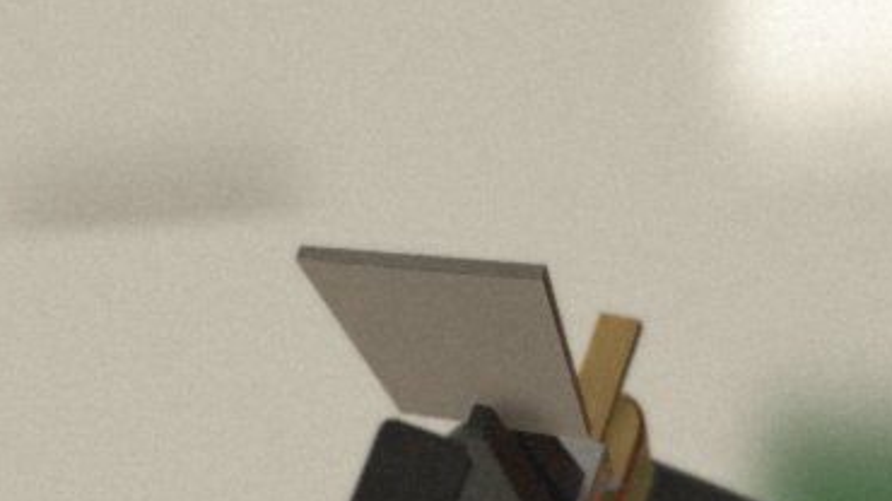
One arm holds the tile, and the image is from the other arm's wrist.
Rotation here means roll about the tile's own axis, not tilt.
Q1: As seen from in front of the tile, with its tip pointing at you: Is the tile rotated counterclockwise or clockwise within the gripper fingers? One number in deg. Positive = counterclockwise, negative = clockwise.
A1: 7
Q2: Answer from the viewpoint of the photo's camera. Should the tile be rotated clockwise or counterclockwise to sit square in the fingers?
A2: clockwise
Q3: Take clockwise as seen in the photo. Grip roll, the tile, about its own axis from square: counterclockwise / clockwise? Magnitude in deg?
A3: counterclockwise, 7°
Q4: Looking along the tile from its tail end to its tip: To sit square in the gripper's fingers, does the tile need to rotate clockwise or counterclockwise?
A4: counterclockwise
